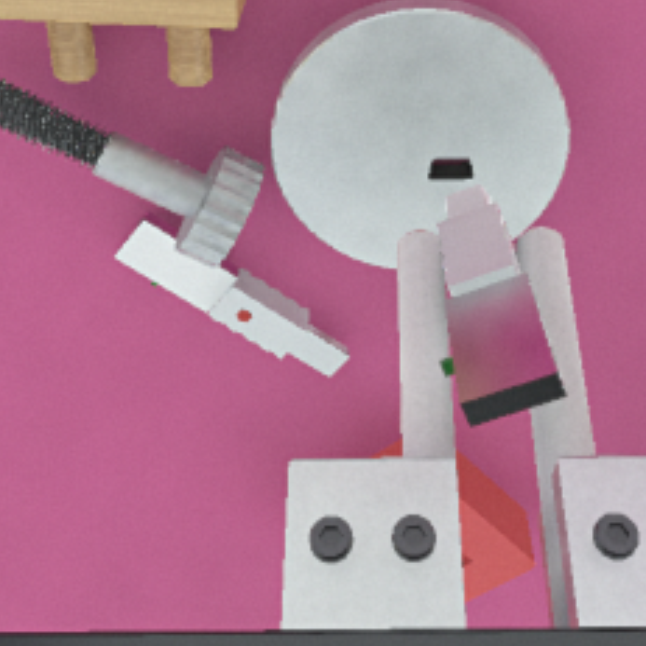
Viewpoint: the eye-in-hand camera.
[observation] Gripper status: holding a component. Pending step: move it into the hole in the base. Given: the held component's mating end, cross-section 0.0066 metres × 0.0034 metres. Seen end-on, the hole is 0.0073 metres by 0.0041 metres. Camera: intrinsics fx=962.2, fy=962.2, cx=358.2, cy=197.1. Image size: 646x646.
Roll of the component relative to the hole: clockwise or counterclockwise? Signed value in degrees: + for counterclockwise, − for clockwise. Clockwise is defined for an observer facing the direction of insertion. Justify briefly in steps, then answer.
Across its tip, its midline runs from (444, 207) to (488, 191)
Matched to the hole, that would run from (443, 200) to (489, 199)
So it's rolled about 20° counterclockwise
Answer: 20
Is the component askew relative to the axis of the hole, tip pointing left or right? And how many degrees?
2° left
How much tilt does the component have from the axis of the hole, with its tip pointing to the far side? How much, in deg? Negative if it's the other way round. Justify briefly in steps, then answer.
Tip at (466, 199)
30 mm back along its center line: (492, 310)
If it were straight, that would be at (487, 337)
The difference has a component of 25.3 px to the near side
At about 6.79 px/mm, that's 25.3 / 6.79 = 3.7 mm
Its back end leans asin(3.7 / 30) = 7° that way, so its tip points to the far side
Answer: 7
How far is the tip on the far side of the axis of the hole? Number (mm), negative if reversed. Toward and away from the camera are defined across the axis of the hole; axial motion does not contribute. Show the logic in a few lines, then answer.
Tip at (466, 199), hole at (450, 168)
Gap along the axis ≈ 16.8 mm
Pushed straight in, it lands at (457, 142)
Its miss has a component of 24.8 px to the near side
Scale that way ≈ 5.5 px/mm
Offset = 24.8 / 5.5 = 4.5 mm
Answer: -4.5
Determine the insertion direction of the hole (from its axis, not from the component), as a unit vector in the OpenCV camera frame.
[0.01, -0.53, 0.85]
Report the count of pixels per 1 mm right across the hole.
6.3
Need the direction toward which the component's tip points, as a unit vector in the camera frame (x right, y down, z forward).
[0.00, -0.42, 0.91]
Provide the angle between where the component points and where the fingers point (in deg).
29
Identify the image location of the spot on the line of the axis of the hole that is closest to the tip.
(458, 227)
